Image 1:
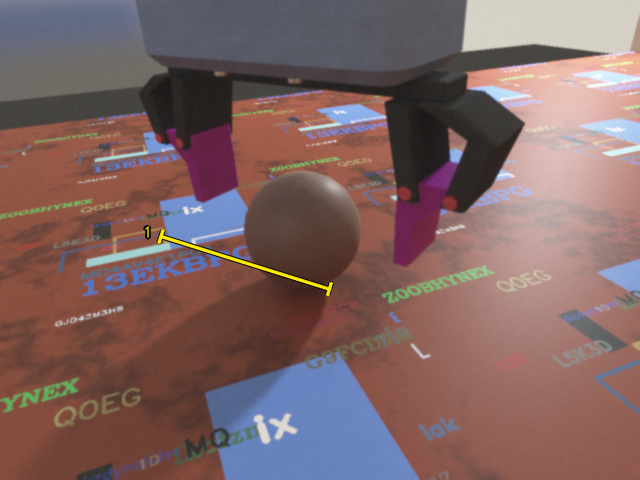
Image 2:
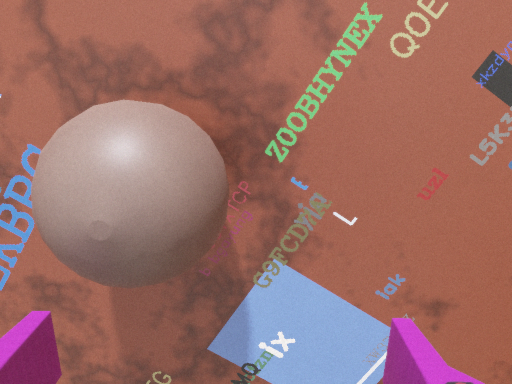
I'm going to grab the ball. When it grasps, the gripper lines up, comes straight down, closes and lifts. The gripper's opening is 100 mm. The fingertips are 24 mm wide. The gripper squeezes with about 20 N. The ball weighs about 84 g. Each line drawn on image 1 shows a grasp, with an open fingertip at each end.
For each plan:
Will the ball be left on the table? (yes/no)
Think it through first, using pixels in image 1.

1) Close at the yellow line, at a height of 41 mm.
Open fingertips: (161, 236) and (329, 289)
Way in: clear.
Between the pads: nothing. They close 11 mm to the side of it.
Answer: yes
